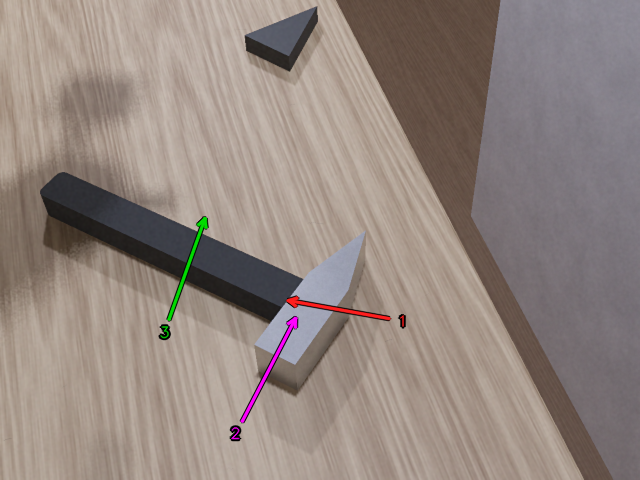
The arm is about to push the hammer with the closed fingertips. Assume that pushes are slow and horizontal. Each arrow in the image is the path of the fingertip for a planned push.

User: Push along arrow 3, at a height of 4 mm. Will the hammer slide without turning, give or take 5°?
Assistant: No.
